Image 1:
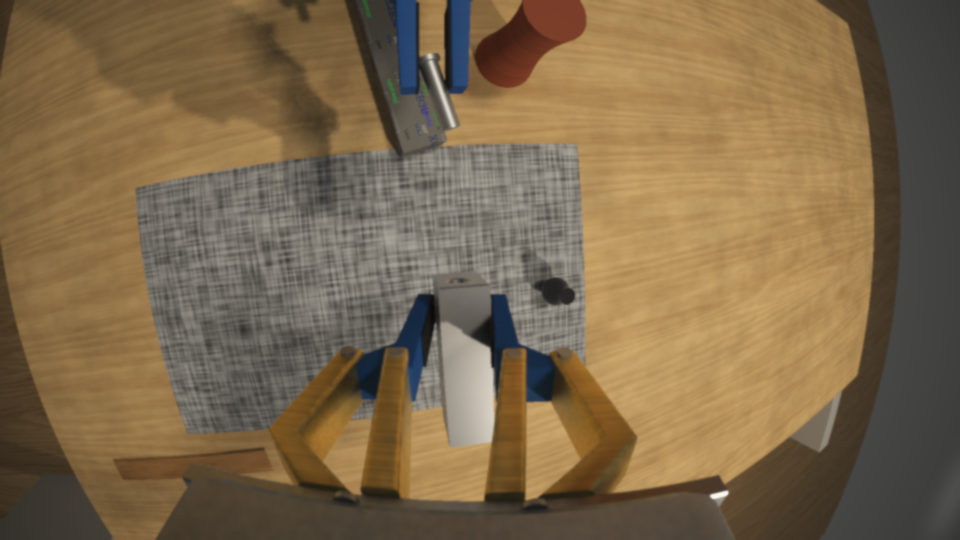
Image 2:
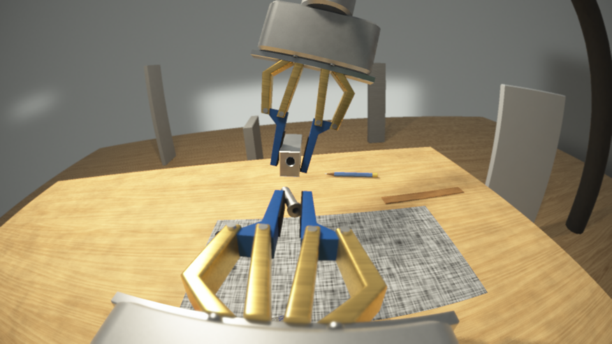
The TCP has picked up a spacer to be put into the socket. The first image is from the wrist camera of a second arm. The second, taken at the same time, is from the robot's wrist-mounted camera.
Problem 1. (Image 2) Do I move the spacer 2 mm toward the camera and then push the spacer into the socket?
Not yet. Swing the spacer's tail end 17° left and 5° away from the camera, pivoting on its tip. Then make that move, and slide it straight in.
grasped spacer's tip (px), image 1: (451, 128)
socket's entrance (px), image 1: (458, 280)
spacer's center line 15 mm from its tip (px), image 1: (438, 91)
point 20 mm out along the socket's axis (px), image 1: (455, 226)
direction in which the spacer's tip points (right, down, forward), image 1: [0.32, 0.91, 0.27]
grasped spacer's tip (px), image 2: (285, 191)
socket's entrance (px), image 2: (290, 161)
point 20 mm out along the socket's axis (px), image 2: (288, 169)
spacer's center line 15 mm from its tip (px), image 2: (290, 200)
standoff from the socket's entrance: 56 mm
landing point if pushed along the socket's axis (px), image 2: (290, 163)
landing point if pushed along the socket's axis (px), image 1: (457, 279)

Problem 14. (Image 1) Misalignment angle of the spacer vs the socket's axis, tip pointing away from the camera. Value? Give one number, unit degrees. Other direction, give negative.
4

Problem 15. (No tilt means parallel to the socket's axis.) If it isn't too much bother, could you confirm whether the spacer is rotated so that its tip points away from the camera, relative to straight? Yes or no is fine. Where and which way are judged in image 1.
Yes
